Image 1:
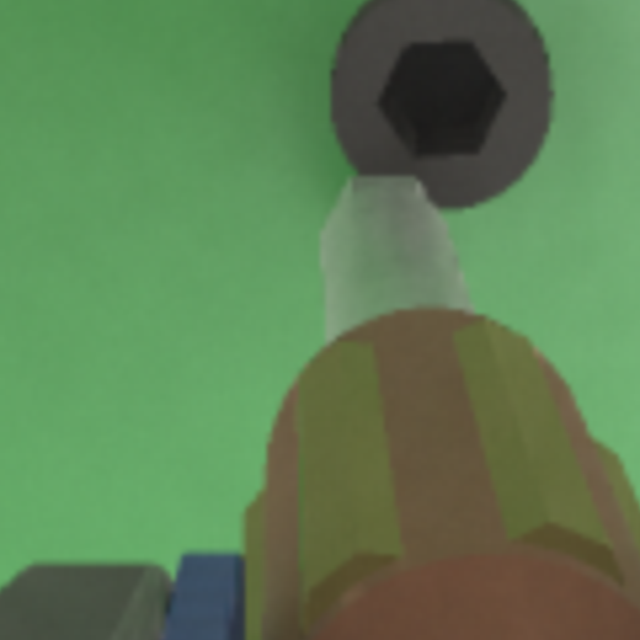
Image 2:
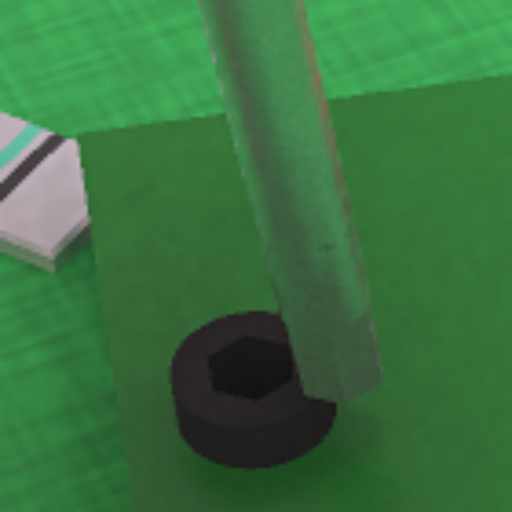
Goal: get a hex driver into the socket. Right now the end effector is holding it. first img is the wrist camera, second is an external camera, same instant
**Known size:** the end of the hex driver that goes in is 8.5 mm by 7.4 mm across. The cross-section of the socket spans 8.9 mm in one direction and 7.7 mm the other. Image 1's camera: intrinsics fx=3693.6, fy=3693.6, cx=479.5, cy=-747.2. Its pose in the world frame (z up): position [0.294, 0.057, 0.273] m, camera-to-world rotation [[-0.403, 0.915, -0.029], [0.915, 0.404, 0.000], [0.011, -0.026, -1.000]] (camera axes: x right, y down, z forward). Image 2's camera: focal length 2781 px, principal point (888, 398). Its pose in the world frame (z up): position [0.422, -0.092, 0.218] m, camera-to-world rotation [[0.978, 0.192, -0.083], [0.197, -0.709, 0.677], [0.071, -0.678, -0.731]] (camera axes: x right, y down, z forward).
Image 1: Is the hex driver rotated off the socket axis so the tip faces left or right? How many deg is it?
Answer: 2° left

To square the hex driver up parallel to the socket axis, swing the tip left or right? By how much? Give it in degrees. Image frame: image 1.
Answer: 2° right

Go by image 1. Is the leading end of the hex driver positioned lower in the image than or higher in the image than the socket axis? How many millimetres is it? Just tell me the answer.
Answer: 8.4 mm lower

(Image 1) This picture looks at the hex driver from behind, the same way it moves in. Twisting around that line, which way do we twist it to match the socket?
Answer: Counterclockwise.

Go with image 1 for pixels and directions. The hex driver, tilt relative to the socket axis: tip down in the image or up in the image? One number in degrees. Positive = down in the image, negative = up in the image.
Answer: 5

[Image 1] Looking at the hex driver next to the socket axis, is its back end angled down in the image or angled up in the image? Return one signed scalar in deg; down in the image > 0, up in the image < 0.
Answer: -5

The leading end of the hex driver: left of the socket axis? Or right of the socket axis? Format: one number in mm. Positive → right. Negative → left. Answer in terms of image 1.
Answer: -4.0

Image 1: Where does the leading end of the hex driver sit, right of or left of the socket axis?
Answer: left

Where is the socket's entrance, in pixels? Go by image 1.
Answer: (441, 99)

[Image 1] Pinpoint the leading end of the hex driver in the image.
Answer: (382, 230)

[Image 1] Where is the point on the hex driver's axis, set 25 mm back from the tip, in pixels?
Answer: (393, 288)

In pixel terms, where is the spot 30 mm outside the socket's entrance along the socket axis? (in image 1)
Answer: (442, 201)

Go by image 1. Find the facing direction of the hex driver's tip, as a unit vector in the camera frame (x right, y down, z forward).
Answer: [-0.05, 0.12, 0.99]

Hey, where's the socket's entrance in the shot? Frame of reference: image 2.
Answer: (251, 367)

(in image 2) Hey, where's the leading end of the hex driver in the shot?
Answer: (343, 376)

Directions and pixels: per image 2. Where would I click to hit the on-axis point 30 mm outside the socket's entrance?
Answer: (218, 132)

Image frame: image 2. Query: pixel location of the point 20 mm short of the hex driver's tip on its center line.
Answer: (304, 220)

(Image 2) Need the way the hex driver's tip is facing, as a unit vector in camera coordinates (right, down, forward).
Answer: [0.03, 0.69, 0.72]

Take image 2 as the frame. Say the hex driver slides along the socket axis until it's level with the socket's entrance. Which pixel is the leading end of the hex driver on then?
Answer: (344, 388)

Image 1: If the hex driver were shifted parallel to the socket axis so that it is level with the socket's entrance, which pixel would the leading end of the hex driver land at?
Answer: (382, 225)

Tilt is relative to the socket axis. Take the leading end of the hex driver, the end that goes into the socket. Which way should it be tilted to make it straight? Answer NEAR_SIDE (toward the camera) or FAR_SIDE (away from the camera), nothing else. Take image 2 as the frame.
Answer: FAR_SIDE

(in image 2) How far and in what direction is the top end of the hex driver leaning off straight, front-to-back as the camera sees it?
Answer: 2° away from the camera
